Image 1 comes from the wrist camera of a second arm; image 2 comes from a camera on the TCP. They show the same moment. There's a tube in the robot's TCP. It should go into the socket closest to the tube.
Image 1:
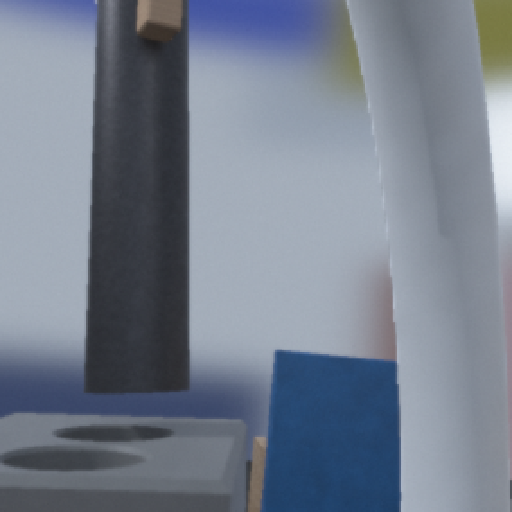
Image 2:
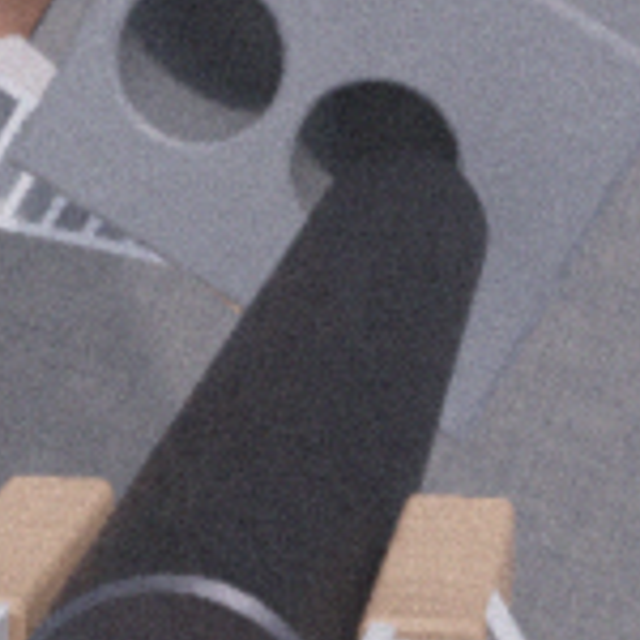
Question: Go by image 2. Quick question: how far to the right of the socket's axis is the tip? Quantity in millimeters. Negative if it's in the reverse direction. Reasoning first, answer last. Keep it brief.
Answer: Tip at (400, 237), socket at (373, 168)
Gap along the axis ≈ 7.2 mm
Pushed straight in, it lands at (411, 217)
Its miss has a component of 37.9 px to the right
Scale that way ≈ 7.76 px/mm
Offset = 37.9 / 7.76 = 4.9 mm
Answer: 4.9
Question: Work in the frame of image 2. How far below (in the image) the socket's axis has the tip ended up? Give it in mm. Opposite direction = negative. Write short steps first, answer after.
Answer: Tip at (400, 237), socket at (373, 168)
Gap along the axis ≈ 7.2 mm
Pushed straight in, it lands at (411, 217)
Its miss has a component of 48.1 px toward the bottom of the picture
Scale that way ≈ 7.87 px/mm
Offset = 48.1 / 7.87 = 6.1 mm
Answer: 6.1
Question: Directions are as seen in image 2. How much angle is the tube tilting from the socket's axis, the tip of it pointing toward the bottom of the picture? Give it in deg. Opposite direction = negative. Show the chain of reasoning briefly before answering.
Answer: Tip at (400, 237)
50 mm back along its center line: (318, 414)
If it were straight, that would be at (293, 428)
The difference has a component of 14.4 px toward the top of the picture
At about 10.98 px/mm, that's 14.4 / 10.98 = 1.3 mm
Its tail end leans asin(1.3 / 50) = 1° that way, so its tip points toward the bottom of the picture
Answer: 1
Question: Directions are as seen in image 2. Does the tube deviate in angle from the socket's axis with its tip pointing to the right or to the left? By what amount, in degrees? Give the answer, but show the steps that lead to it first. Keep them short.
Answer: Tip at (400, 237)
50 mm back along its center line: (318, 414)
If it were straight, that would be at (293, 428)
The difference has a component of 25.6 px to the right
At about 10.81 px/mm, that's 25.6 / 10.81 = 2.4 mm
Its tail end leans asin(2.4 / 50) = 3° that way, so its tip points to the left
Answer: Left, 3°
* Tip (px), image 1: (137, 390)
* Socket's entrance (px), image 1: (114, 432)
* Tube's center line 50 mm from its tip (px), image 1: (141, 159)
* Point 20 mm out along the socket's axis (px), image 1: (120, 327)
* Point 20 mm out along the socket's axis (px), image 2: (336, 222)
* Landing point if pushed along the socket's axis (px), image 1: (135, 427)
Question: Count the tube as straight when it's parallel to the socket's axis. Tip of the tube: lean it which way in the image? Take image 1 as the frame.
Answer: Left
